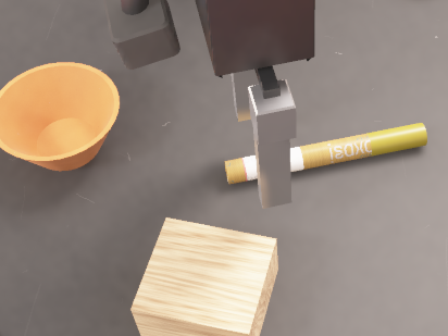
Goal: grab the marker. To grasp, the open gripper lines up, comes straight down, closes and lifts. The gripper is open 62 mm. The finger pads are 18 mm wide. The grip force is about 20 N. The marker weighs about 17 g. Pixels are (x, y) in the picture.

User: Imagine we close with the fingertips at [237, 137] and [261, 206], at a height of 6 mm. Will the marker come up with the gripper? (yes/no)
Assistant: yes
